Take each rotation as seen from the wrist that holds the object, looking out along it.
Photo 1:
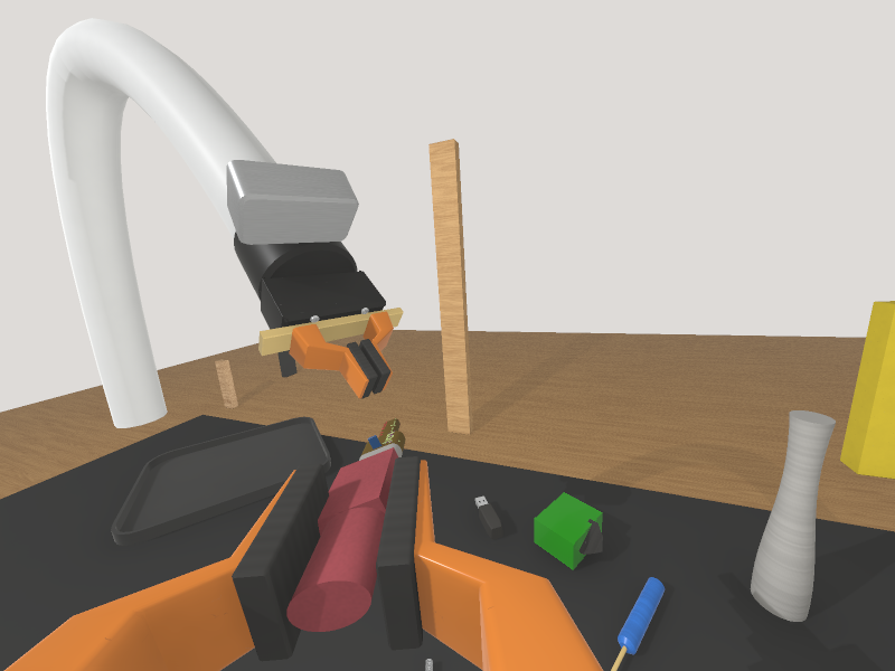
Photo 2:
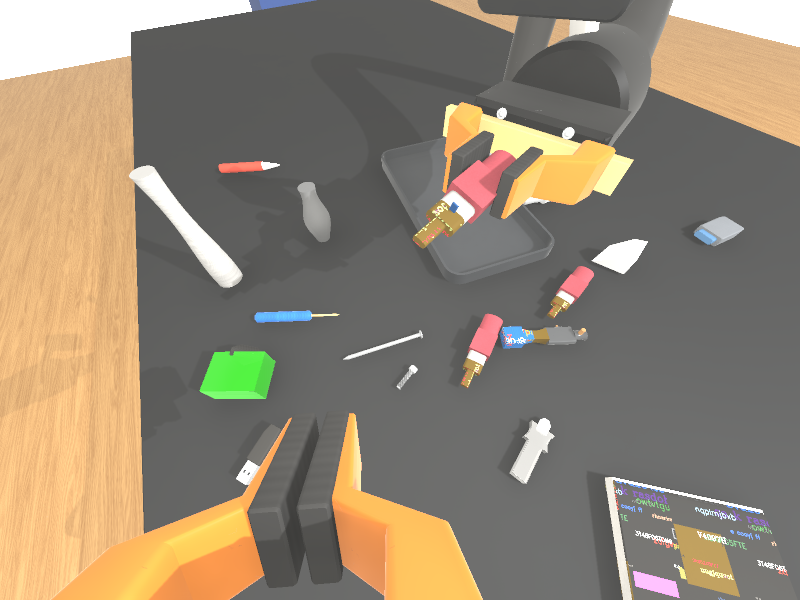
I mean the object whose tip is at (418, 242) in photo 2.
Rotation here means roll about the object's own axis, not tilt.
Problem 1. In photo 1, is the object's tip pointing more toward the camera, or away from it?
Away
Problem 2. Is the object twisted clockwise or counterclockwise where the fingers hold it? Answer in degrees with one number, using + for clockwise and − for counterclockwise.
-19.6
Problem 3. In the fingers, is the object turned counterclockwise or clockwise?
Counterclockwise
